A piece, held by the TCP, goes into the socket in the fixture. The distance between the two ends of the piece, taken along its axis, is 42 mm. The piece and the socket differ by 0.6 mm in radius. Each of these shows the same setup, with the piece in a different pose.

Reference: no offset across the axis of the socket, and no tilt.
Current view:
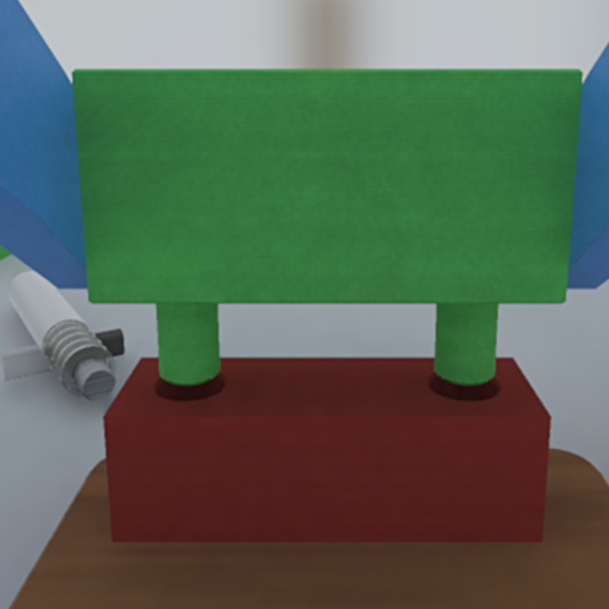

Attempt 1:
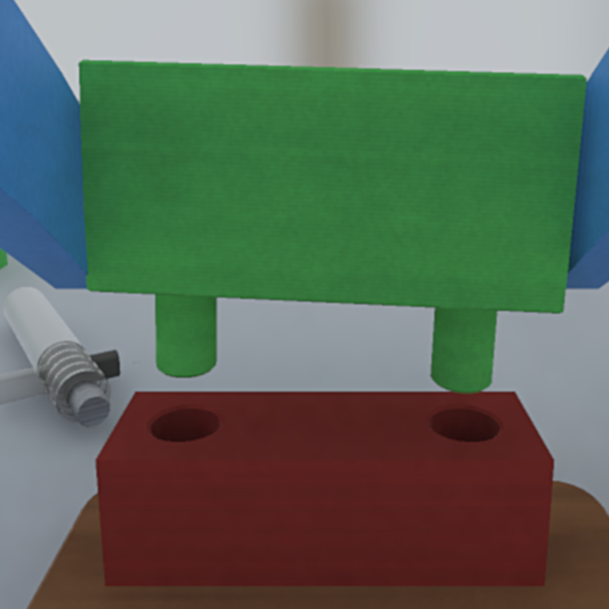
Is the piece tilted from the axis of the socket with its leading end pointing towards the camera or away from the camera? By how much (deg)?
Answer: 1° towards

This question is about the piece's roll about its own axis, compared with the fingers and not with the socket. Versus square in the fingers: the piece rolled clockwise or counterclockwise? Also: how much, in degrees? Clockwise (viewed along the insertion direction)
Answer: 3° clockwise

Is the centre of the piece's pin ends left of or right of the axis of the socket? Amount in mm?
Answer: 0.4 mm left

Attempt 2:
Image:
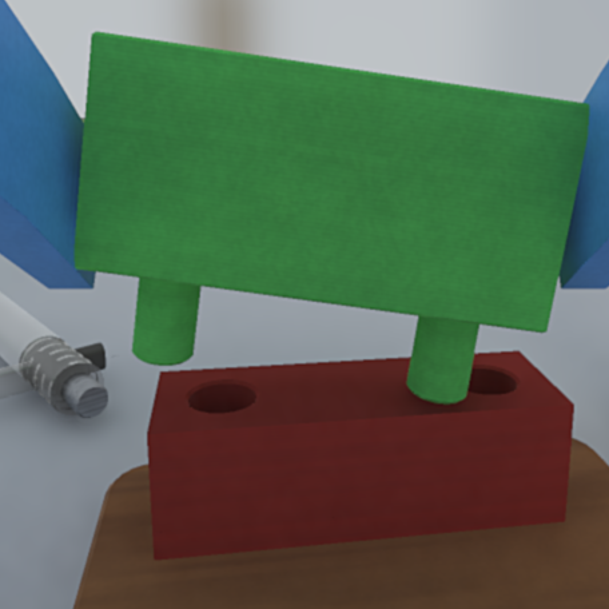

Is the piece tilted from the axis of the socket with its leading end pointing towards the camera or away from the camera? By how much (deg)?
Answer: 2° towards

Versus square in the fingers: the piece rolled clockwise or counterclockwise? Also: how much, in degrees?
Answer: 0°

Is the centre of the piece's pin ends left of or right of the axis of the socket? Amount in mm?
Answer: 8.2 mm left

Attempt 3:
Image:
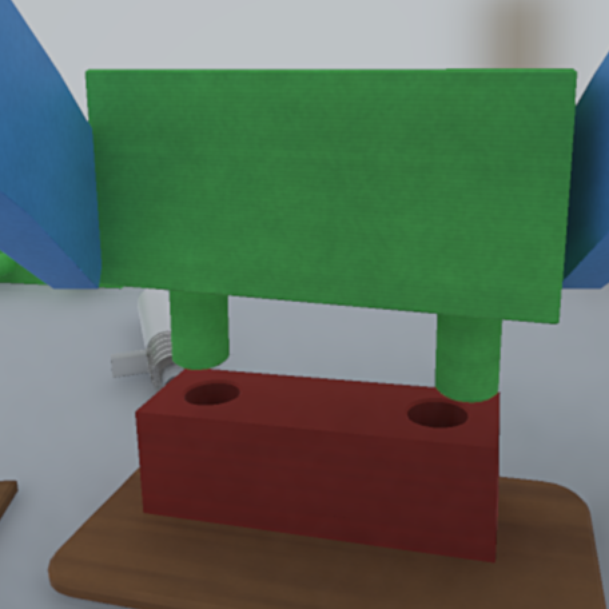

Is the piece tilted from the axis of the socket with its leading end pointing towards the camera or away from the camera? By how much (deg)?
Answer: 2° away

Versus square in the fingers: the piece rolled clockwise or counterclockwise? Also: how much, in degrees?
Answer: 15° clockwise

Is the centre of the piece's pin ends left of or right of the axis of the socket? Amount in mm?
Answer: 1.2 mm right
